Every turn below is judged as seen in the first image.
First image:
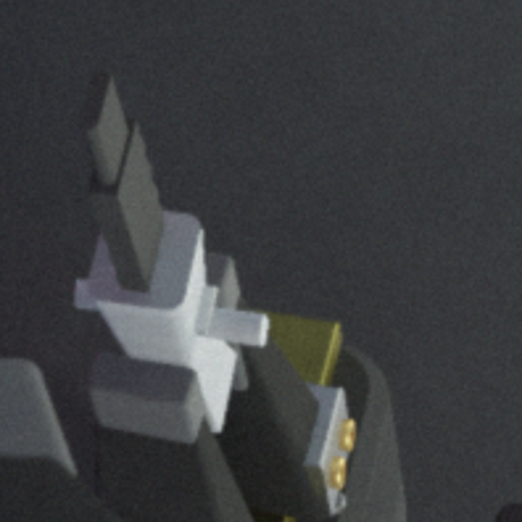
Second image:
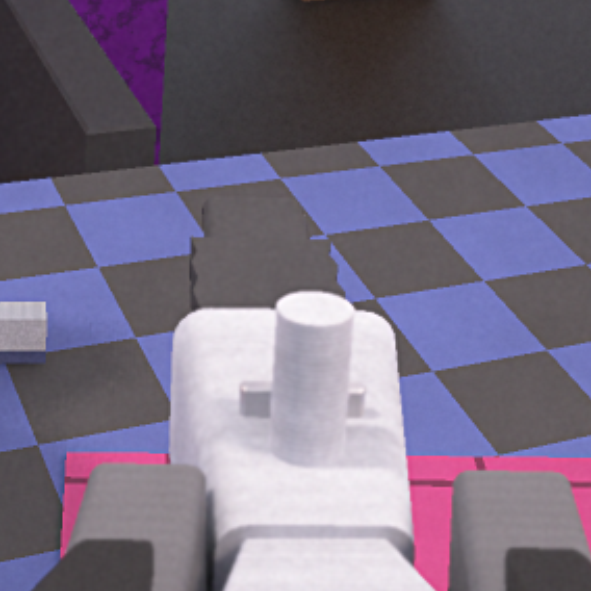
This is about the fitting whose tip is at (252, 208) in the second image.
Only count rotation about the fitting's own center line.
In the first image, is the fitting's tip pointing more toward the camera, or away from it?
Toward
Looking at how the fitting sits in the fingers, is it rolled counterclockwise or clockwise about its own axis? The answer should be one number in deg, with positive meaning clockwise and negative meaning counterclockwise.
-3
